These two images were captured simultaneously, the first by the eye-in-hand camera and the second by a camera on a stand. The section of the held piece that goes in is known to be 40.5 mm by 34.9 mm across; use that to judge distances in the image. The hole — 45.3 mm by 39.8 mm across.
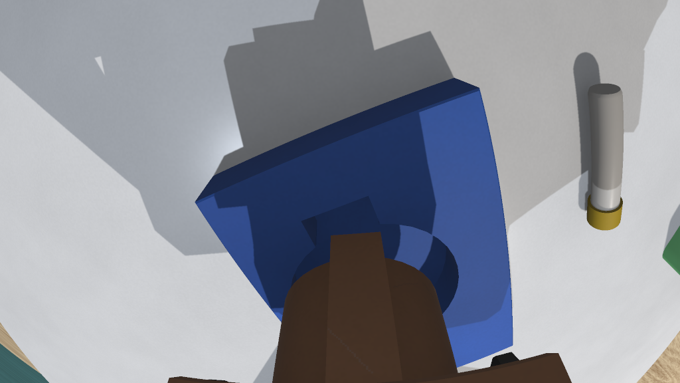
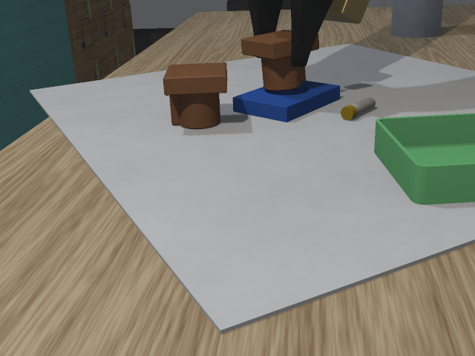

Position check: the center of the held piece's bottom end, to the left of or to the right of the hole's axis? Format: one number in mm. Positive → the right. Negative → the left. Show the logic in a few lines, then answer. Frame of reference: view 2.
Leading end at (282, 86), hole at (286, 89)
Gap along the axis ≈ 2.5 mm
Pushed straight in, it lands at (282, 89)
Its miss has a component of 3.9 px to the left
Scale that way ≈ 1.11 px/mm
Offset = 3.9 / 1.11 = 3.5 mm
Answer: -3.5
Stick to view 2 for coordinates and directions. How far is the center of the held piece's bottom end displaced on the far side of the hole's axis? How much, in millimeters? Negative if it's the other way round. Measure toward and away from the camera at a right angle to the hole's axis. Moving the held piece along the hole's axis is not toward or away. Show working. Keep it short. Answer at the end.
View 2: leading end at (282, 86), hole at (286, 89)
View 1: leading end at (361, 309), hole at (376, 295)
Let g be the gap along the axis, d the offset away from view 2's camera, and s the offset to the right in view 2
s ≈ -3.5 mm
In view 2 it looks 3.0 mm out along the axis: 0.97 g + 0.25 d = 3.0
In view 1 it looks -4.0 mm across the axis (right is positive): -0.74 d + 0.68 s = -4.0
Solving: g = 2.5 mm, d = 2.2 mm
Answer: 2.2
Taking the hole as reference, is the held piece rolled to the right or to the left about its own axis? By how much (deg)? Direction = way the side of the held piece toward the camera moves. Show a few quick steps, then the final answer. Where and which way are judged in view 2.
Across its leading end, its midline runs from (265, 90) to (299, 81)
Matched to the hole, that would run from (270, 91) to (294, 81)
So it's rolled about 17° to the left
Answer: Left, 17°
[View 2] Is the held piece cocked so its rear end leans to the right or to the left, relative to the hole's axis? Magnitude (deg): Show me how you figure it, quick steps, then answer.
Leading end at (282, 86)
30 mm back along its center line: (280, 53)
If it were straight, that would be at (282, 53)
The difference has a component of 2.2 px to the left
At about 1.13 px/mm, that's 2.2 / 1.13 = 1.9 mm
Its rear end leans asin(1.9 / 30) = 4° that way, so its leading end points to the right
Answer: Left, 4°
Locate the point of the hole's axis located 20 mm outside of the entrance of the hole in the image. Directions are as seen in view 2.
(286, 67)
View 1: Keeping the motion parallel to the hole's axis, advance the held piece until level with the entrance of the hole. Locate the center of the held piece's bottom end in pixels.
(360, 301)
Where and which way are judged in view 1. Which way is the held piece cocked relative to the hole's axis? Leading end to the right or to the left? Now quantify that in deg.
Right, 3°
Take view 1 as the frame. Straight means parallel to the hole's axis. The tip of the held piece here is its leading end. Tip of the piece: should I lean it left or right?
Left.
